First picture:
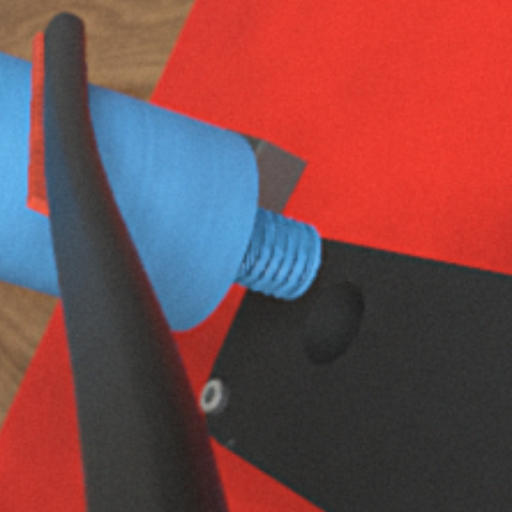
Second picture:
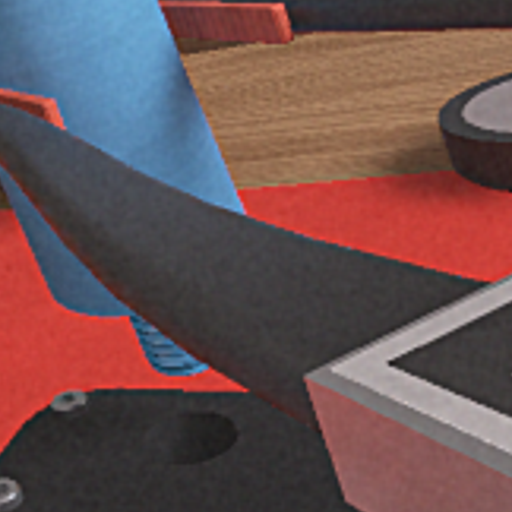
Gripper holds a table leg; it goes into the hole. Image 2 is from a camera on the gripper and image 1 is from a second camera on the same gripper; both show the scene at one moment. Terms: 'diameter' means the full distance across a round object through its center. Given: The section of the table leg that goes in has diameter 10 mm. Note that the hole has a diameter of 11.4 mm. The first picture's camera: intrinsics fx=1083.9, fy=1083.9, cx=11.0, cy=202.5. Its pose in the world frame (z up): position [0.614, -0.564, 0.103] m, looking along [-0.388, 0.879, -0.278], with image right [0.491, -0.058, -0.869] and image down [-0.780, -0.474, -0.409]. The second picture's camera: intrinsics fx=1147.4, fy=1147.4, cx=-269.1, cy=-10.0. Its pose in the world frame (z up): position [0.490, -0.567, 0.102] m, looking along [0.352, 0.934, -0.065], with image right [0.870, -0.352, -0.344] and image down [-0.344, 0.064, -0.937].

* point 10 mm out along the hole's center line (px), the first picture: (268, 292)

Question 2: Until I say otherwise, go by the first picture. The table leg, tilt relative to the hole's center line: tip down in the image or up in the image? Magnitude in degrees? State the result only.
7.7° up

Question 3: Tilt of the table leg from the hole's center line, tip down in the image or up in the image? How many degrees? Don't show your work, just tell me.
7.7° up
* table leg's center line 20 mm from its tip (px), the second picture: (128, 213)

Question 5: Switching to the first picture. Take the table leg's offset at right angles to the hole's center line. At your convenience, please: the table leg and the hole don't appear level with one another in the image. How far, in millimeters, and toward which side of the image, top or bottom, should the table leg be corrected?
Toward the bottom, 5.0 mm
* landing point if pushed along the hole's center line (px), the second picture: (209, 415)
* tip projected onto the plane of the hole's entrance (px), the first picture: (352, 288)
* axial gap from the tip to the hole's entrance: 8.4 mm
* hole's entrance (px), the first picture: (332, 323)

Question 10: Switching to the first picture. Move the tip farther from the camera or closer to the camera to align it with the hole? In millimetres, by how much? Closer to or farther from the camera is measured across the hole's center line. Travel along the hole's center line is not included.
0.5 mm farther
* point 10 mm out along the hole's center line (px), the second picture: (162, 362)
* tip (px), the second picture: (188, 353)
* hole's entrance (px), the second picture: (189, 437)
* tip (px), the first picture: (299, 262)
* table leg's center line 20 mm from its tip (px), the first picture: (156, 217)

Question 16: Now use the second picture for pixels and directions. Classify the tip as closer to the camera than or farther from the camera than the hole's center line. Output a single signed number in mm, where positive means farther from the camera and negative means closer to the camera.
3.9

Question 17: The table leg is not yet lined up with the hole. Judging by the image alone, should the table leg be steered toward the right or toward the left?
Toward the left

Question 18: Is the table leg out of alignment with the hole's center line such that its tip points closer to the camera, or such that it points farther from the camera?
farther
